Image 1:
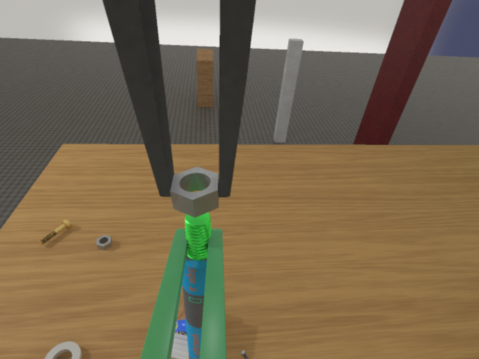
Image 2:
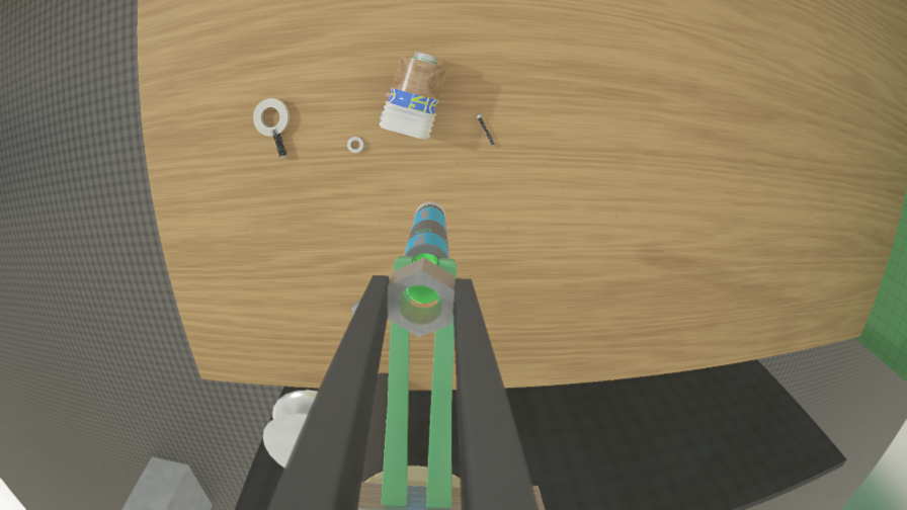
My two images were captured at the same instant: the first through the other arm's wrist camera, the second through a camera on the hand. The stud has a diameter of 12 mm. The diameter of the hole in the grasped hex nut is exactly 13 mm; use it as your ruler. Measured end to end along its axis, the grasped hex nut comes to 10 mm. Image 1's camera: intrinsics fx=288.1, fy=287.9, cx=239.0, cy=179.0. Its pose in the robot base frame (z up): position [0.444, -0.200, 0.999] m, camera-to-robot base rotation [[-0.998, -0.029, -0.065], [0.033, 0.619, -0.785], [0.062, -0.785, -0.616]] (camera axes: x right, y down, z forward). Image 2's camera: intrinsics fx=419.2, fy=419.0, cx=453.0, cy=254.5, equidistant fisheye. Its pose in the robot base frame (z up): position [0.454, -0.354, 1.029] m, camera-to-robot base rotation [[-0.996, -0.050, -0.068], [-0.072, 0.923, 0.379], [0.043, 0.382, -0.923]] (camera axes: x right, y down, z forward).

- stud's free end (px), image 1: [197, 216]
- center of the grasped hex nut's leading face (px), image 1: [197, 200]
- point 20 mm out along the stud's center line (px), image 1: [196, 178]
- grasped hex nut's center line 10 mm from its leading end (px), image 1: [195, 182]
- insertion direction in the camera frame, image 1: [-0.04, 0.85, 0.52]
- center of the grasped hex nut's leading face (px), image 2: [423, 289]
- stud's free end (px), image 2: [424, 287]
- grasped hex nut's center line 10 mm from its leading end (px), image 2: [420, 304]
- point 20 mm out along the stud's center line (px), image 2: [421, 311]
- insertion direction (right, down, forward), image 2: [-0.04, -0.27, 0.96]
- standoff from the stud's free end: 8 mm
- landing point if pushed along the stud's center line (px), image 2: [423, 281]
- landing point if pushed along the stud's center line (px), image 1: [197, 213]
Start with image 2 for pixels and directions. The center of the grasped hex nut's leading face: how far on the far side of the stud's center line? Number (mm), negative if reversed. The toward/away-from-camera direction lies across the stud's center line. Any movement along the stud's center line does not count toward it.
-2
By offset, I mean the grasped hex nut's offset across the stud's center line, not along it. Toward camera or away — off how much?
2 mm toward the camera.
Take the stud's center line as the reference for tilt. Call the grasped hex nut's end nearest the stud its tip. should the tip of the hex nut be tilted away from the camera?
yes
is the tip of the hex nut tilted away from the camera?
no
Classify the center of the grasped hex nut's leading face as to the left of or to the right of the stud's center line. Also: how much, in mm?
0 mm
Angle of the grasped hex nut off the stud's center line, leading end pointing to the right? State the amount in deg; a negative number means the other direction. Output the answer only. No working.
3
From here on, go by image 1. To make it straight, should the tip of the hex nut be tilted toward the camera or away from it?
The tip should be tilted 6° toward the camera.
